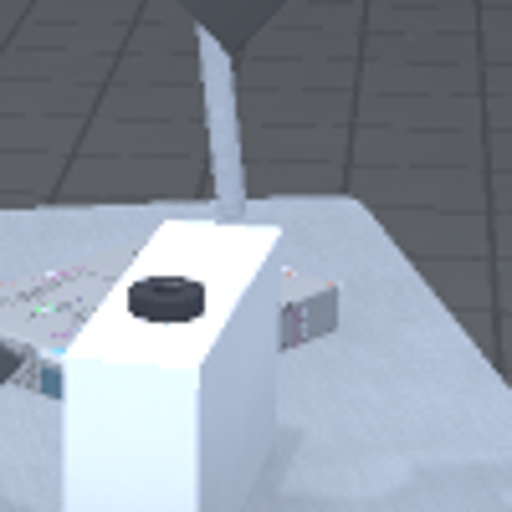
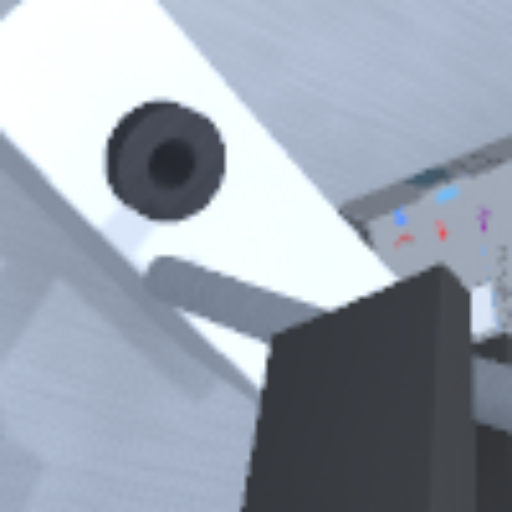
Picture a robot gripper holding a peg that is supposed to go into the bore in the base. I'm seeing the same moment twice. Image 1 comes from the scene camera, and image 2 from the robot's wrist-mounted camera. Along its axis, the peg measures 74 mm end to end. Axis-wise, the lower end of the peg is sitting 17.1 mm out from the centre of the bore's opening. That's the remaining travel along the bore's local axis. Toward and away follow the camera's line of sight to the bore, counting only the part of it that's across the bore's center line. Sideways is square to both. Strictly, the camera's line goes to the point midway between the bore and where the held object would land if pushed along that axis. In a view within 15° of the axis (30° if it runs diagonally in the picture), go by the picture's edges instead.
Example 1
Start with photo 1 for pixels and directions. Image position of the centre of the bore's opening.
(167, 288)
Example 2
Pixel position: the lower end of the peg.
(232, 216)
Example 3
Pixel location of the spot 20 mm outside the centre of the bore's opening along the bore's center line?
(168, 199)
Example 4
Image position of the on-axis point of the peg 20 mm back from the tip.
(222, 122)
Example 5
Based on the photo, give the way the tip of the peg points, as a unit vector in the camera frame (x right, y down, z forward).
[0.12, 0.90, 0.42]
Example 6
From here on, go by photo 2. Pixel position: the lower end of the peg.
(161, 276)
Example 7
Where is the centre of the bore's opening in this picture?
(173, 165)
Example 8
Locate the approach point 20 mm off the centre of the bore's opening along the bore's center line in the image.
(239, 199)
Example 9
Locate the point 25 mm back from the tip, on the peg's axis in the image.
(280, 321)
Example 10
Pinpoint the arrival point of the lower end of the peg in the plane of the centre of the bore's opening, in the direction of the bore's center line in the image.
(109, 240)
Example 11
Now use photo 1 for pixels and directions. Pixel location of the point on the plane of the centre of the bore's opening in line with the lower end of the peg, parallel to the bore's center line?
(231, 292)
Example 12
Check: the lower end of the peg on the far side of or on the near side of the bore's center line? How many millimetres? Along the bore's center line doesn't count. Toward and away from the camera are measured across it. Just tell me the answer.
2.1 mm to the near side
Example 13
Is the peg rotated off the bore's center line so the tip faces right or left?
right
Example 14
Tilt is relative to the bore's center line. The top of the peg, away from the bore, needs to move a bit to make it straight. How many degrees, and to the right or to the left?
8° to the right
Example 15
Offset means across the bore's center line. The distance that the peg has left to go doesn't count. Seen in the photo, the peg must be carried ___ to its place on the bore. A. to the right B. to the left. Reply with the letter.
B
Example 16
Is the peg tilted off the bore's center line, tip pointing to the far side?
no
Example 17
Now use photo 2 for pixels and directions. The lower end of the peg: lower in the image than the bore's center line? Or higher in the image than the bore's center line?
lower
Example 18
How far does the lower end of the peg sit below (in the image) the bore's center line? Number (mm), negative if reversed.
13.9
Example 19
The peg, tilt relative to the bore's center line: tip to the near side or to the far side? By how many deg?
4 degrees to the near side
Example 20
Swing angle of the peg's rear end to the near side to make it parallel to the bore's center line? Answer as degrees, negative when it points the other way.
4
